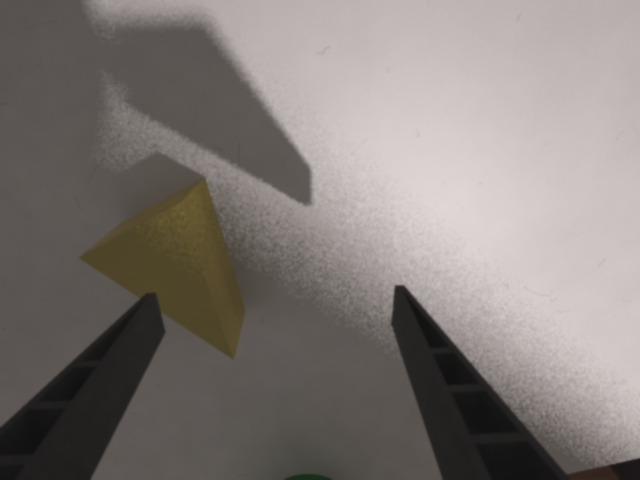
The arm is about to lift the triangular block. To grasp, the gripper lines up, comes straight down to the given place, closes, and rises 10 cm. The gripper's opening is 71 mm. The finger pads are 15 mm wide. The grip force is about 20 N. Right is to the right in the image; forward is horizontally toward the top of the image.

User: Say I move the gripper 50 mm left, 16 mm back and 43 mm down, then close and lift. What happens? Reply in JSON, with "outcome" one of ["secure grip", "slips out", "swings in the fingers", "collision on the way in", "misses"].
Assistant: {"outcome": "secure grip"}
